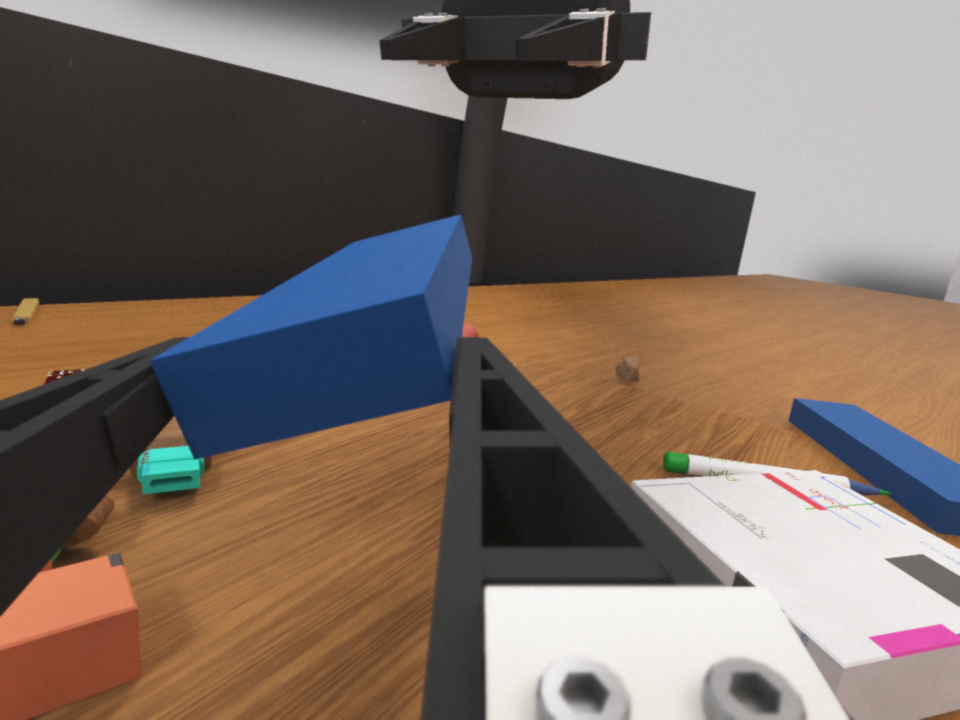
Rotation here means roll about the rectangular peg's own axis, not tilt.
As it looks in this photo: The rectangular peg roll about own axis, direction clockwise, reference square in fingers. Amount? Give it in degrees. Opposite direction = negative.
-14

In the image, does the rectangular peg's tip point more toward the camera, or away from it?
away

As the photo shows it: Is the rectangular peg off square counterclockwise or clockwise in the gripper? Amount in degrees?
counterclockwise, 14°
